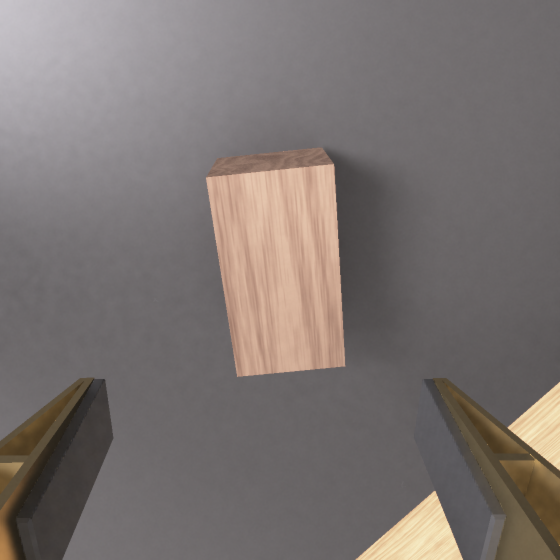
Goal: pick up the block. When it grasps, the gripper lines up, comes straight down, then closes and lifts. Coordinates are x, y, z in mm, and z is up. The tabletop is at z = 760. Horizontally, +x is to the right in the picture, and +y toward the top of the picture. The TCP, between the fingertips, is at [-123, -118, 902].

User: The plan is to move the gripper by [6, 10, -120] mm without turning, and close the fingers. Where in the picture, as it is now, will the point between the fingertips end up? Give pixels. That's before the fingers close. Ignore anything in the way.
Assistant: [280, 219]

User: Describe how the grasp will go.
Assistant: It's held firmly, and lifts cleanly.
